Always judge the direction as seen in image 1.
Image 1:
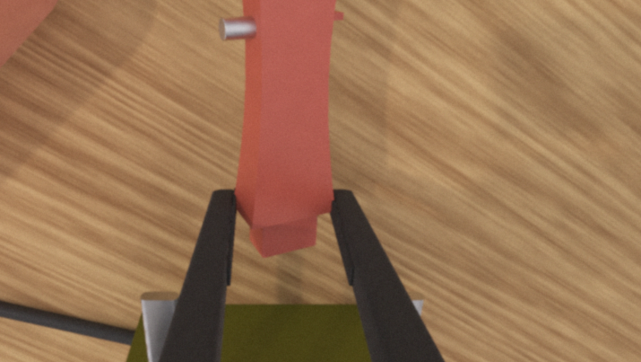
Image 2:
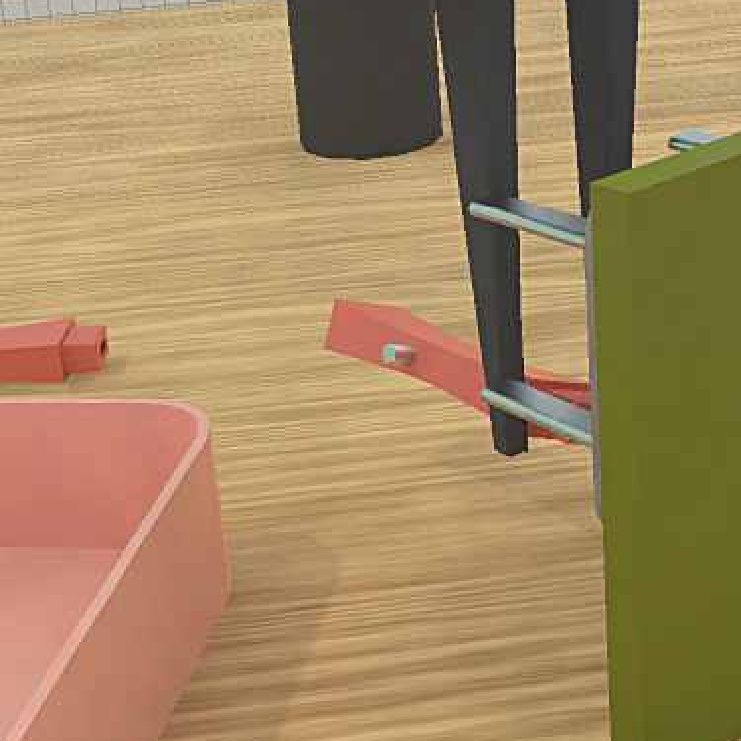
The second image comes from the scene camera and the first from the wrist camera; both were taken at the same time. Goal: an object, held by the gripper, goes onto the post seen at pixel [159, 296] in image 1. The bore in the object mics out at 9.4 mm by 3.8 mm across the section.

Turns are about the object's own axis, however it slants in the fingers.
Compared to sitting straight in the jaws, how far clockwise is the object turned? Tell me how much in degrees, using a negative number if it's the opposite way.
-23
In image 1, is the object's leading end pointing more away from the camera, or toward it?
Away
